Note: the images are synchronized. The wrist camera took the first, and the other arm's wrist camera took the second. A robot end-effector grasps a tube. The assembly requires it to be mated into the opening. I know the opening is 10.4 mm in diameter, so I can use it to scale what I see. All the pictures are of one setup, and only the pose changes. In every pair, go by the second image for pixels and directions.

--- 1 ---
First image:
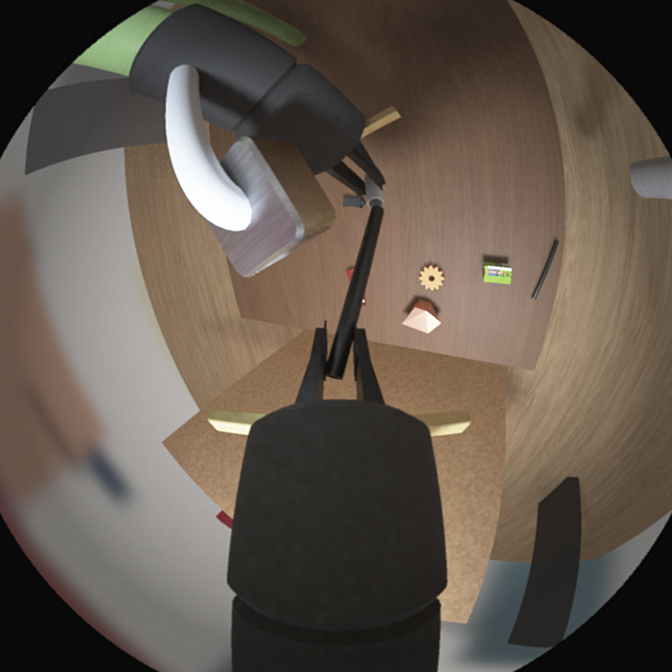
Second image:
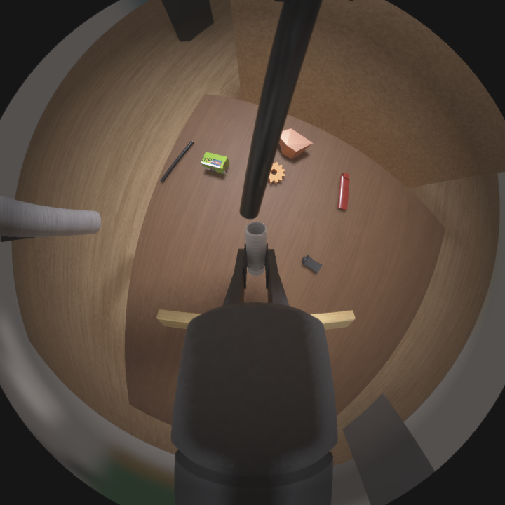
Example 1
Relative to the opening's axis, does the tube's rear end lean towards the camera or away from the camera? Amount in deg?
Towards, 10°
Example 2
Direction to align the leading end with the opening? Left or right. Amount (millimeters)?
Right, 3.6 mm
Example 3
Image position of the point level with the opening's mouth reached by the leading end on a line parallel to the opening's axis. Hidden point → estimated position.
(249, 234)
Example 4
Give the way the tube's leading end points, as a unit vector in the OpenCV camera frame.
[-0.16, 0.50, 0.85]
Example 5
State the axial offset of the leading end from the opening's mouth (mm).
15.6 mm

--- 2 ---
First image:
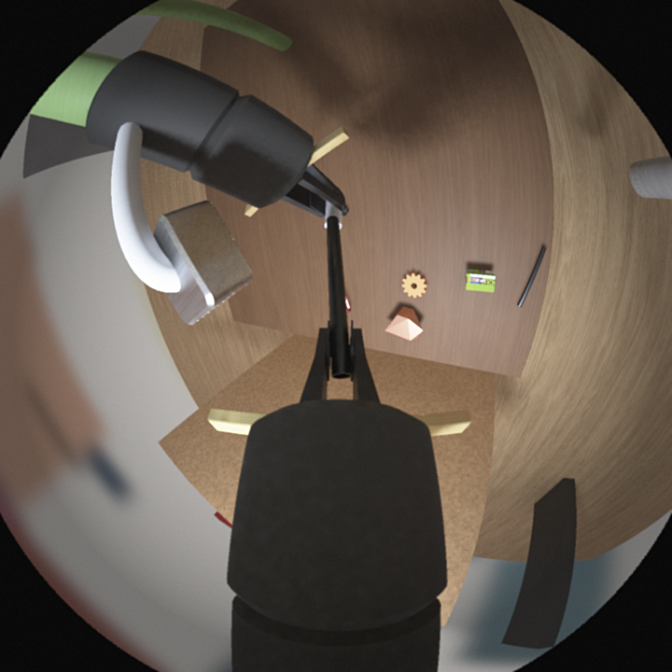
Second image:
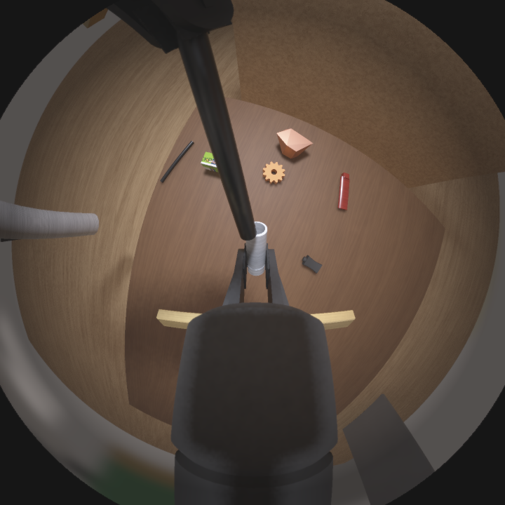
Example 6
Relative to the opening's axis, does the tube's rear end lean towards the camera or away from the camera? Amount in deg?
Towards, 5°
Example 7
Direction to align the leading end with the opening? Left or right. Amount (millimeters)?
Right, 4.5 mm
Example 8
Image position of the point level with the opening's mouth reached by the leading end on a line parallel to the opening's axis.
(248, 235)
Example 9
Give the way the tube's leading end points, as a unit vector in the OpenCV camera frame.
[0.17, 0.57, 0.81]
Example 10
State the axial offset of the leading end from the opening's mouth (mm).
1.0 mm
